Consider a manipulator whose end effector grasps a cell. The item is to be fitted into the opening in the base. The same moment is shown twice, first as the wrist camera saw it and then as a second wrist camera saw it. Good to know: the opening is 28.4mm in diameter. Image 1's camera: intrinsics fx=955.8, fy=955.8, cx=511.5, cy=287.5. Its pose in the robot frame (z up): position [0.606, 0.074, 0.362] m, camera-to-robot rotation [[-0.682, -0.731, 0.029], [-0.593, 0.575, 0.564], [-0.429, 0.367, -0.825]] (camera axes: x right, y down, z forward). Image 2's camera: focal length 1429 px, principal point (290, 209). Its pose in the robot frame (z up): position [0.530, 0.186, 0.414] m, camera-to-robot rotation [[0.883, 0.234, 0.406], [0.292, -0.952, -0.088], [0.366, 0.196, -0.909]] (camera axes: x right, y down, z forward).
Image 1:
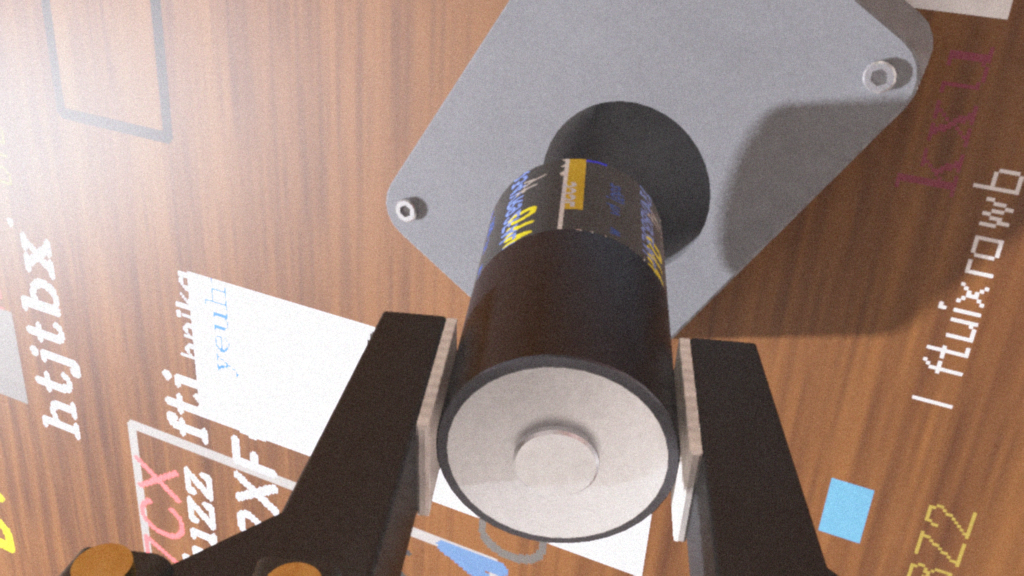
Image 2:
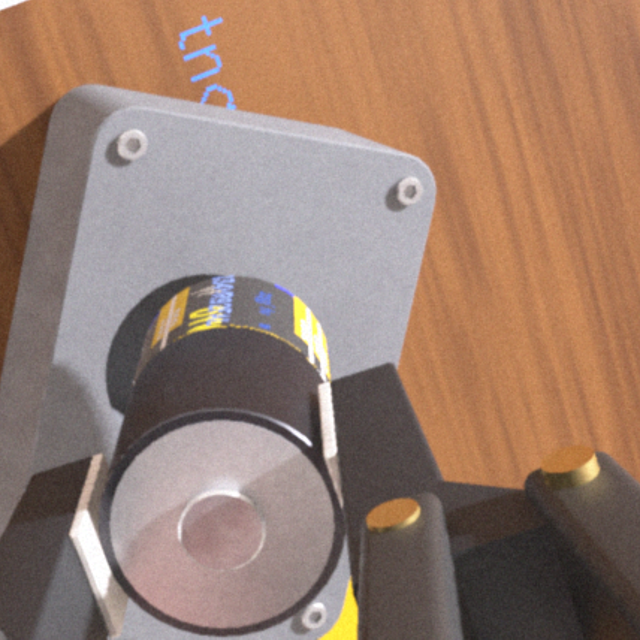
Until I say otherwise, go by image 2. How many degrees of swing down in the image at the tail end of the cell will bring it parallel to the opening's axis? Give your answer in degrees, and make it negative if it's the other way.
-1
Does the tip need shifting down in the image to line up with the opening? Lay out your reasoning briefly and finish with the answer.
Tip at (235, 365), opening at (199, 367)
Gap along the axis ≈ 14.0 mm
Pushed straight in, it lands at (203, 337)
Its miss has a component of 29.4 px up in the image
Scale that way ≈ 6.48 px/mm
Offset = 29.4 / 6.48 = 4.5 mm
Answer: Yes
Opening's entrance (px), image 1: (623, 189)
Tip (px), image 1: (575, 237)
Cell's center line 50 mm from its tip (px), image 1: (556, 457)
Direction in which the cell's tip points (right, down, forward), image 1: [0.10, -0.51, 0.85]
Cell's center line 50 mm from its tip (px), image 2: (222, 526)
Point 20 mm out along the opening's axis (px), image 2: (244, 411)
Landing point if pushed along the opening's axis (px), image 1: (607, 210)
